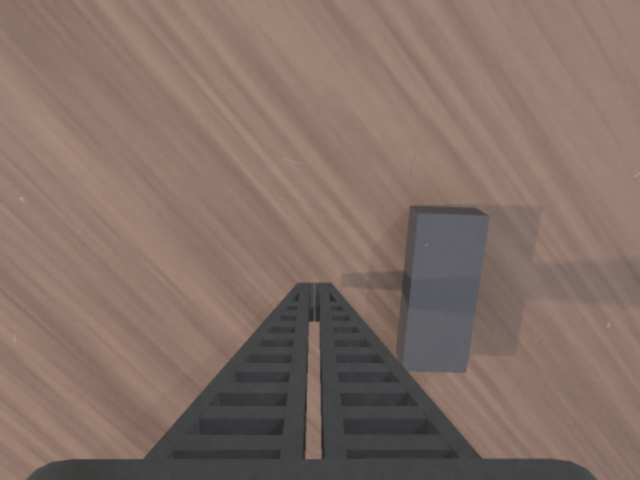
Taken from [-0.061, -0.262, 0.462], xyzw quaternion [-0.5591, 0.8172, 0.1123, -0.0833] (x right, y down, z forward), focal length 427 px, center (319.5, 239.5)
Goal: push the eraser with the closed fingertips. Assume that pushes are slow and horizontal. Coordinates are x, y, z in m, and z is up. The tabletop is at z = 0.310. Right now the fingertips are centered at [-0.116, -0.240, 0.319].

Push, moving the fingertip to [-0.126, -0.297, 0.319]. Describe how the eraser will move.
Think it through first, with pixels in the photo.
The push goes from [314, 289] to [473, 259].
In the photo, it goes mostly right.
The center of mass is at [438, 290].
The push's line passes above the center of mass.
Pushing right, above the center of mass, turns it clockwise.
Answer: It slides, and turns clockwise by about 45° (seen from above).
